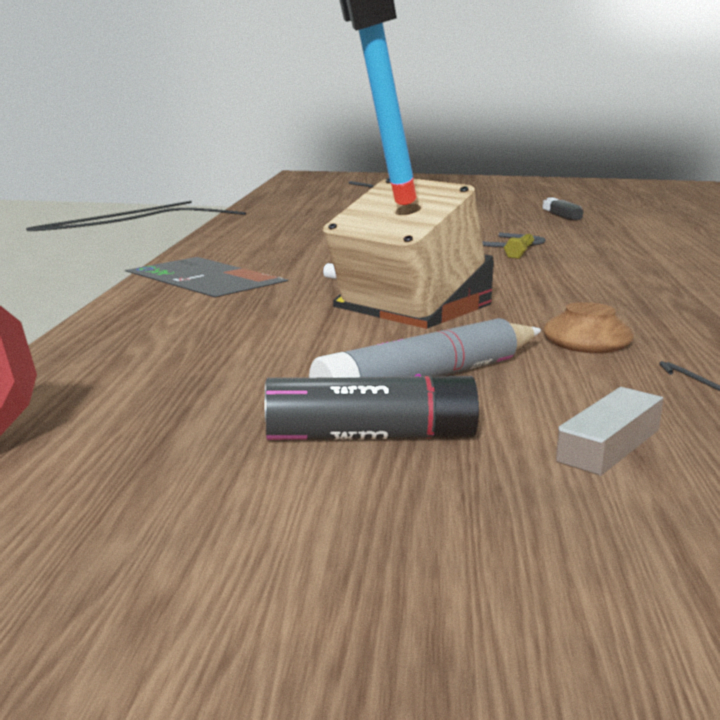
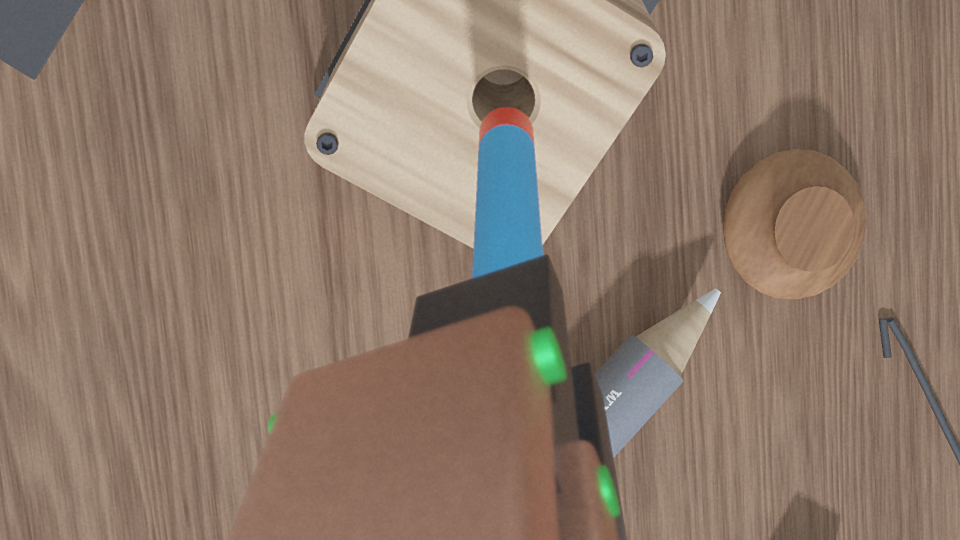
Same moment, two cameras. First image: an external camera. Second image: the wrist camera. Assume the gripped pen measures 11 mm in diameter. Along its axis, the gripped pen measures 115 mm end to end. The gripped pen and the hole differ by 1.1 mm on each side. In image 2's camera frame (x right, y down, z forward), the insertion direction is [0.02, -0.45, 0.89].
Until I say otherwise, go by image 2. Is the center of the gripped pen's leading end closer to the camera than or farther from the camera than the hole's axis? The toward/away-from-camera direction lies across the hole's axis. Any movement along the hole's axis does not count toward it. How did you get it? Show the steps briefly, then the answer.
Image 2: leading end at (506, 131), hole at (503, 101)
Image 1: leading end at (405, 200), hole at (407, 208)
Let g be the gap along the axis, d the offset away from image 2's camera, and s the offset to the right in image 2
s ≈ 0.5 mm
In image 2 it looks 6.0 mm out along the axis: 0.31 g + 0.95 d = 6.0
In image 1 it looks 3.6 mm out along the axis: 0.9 g - 0.43 d - 0.06 s = 3.6
Solving: g = 6.1 mm, d = 4.3 mm
Answer: farther
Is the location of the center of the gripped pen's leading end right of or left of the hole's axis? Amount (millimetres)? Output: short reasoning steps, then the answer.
Leading end at (506, 131), hole at (503, 101)
Gap along the axis ≈ 6.2 mm
Pushed straight in, it lands at (506, 121)
Its miss has a component of 2.3 px right
Scale that way ≈ 4.83 px/mm
Offset = 2.3 / 4.83 = 0.5 mm
Answer: right, 0.5 mm
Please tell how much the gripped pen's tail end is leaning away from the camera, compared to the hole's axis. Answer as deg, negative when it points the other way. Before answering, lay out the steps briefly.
If it were straight, the gripped pen would be seen about 20° from end-on
It's seen about 20° from end-on
Its tail end leans 20 - 20 = 0°
Answer: 0
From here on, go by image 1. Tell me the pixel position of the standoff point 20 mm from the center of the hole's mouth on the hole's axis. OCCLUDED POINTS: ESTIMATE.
(400, 170)
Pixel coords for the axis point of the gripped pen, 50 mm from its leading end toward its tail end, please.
(385, 100)
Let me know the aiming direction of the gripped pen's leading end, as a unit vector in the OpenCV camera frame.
[0.22, 0.79, 0.57]
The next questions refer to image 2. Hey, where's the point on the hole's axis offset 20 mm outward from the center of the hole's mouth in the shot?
(503, 134)
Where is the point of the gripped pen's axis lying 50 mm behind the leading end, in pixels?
(507, 235)
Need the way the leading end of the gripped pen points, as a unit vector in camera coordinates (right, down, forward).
[0.02, -0.45, 0.89]
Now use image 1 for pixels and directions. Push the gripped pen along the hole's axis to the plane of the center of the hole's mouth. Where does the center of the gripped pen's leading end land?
(408, 211)
